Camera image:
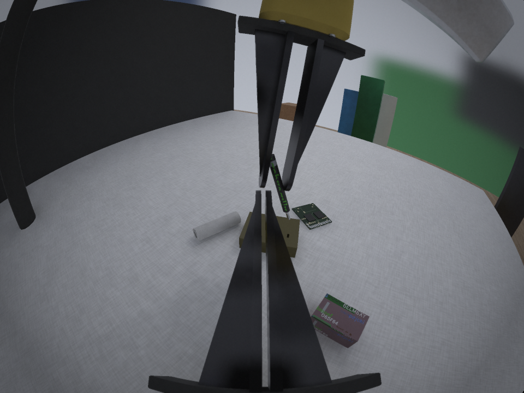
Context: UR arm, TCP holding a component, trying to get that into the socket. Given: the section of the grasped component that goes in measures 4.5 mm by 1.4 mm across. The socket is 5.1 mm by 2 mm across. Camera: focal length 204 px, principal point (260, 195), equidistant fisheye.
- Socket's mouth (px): (288, 235)
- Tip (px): (288, 218)
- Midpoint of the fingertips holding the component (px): (273, 187)
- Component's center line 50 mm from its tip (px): (273, 166)
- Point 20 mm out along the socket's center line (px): (291, 219)
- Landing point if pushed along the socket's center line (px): (285, 236)
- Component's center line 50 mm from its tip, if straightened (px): (296, 166)

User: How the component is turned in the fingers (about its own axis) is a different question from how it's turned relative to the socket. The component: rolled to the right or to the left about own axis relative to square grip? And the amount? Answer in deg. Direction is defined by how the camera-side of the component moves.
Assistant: Hard to tell from this view: somewhere between 44° left and 28° right. I'd look again from closer, or from another side.

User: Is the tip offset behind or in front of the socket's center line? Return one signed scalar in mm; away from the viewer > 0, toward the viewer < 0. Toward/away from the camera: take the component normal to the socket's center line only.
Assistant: -1.8

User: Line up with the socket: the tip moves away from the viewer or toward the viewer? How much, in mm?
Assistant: Away, 1.8 mm

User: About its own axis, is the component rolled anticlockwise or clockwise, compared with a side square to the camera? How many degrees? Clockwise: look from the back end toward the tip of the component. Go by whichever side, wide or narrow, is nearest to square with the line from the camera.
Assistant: Unclear from this view: somewhere between 12° clockwise and 59° anticlockwise. I'd look again from closer, or from another side.

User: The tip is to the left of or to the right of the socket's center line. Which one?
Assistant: Left

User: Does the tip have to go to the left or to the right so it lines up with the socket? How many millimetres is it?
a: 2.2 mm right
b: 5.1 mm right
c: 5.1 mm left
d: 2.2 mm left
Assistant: a

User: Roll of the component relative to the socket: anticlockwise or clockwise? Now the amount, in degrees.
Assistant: Unclear from this view: somewhere between 20° anticlockwise and 91° anticlockwise. I'd look again from closer, or from another side.
